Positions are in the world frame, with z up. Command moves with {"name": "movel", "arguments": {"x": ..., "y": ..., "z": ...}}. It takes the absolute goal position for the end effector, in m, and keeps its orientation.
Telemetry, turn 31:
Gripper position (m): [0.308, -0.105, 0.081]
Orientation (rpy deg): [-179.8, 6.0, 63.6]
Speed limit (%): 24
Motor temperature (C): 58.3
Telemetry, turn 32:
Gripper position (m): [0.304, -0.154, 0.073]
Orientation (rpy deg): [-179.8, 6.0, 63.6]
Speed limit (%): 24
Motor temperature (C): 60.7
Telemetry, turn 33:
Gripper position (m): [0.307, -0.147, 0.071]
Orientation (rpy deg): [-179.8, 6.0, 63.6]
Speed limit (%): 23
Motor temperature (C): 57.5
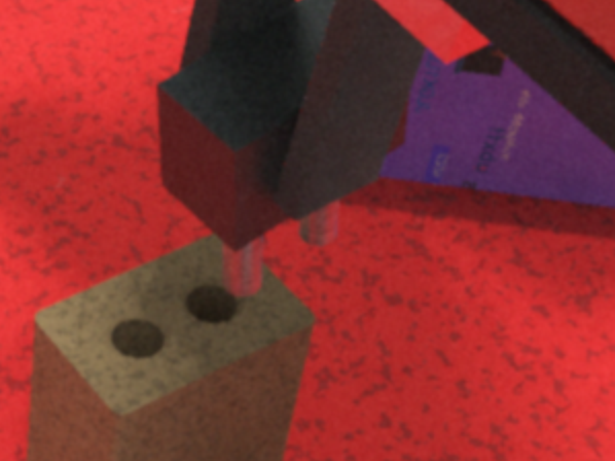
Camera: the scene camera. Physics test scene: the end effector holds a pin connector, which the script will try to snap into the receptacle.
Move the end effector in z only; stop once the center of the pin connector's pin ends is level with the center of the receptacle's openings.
{"name": "movel", "arguments": {"x": 0.307, "y": -0.147, "z": 0.053}}
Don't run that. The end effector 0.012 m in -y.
{"name": "movel", "arguments": {"x": 0.307, "y": -0.159, "z": 0.071}}
